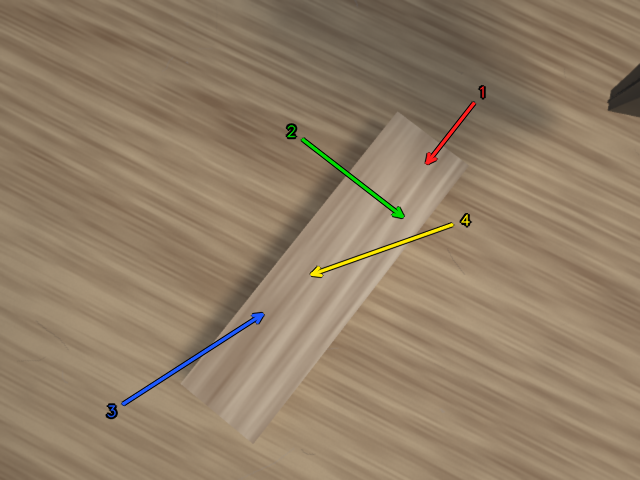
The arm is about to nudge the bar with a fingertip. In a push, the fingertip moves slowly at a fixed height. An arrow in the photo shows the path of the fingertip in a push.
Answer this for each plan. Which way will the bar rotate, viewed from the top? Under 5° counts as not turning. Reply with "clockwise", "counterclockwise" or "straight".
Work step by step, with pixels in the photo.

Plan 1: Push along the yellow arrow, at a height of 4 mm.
Center of mass: (327, 272)
Path: (451, 224) to (312, 274)
Looking along the push, its line passes 1 mm right of the center of mass.
The fingertip meets that side 58° from head-on, so it slides along it, and the force ends up right of the center of mass.
That turns it counterclockwise.
Answer: counterclockwise
